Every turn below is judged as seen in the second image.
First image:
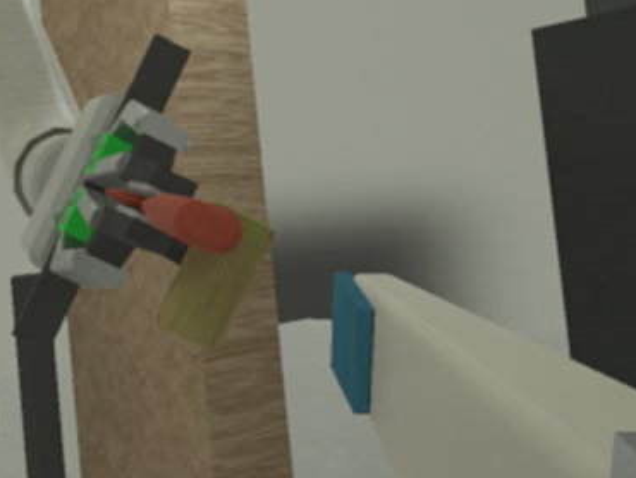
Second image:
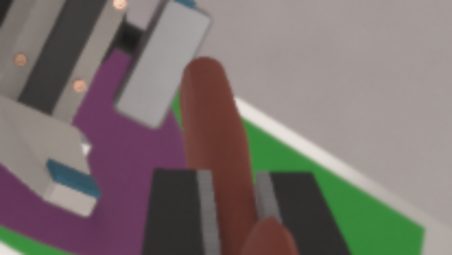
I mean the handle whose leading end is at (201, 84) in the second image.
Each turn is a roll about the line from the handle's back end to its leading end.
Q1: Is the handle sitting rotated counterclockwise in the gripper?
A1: No
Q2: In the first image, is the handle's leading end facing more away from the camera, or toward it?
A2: Toward
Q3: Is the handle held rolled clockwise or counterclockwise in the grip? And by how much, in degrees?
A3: Clockwise, 6°
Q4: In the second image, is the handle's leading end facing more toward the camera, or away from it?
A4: Away
